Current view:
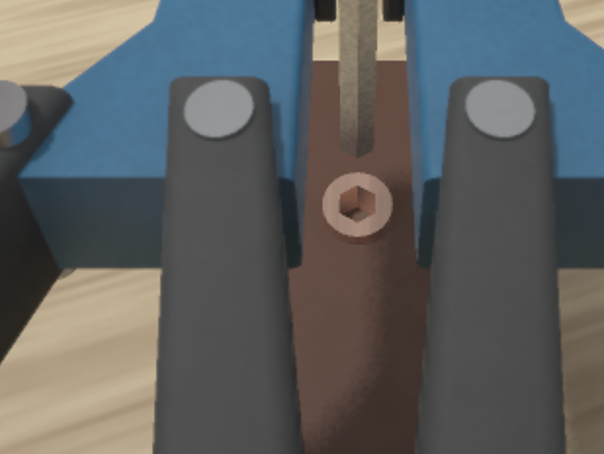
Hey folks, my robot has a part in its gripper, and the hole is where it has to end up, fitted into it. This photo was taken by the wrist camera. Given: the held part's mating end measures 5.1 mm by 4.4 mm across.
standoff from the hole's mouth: 15 mm
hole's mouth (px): (357, 203)
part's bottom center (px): (357, 143)
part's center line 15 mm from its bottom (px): (357, 73)
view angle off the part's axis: 33.8 deg
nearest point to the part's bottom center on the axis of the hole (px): (357, 143)
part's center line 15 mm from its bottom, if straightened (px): (357, 73)
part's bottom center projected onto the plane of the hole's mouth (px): (356, 203)
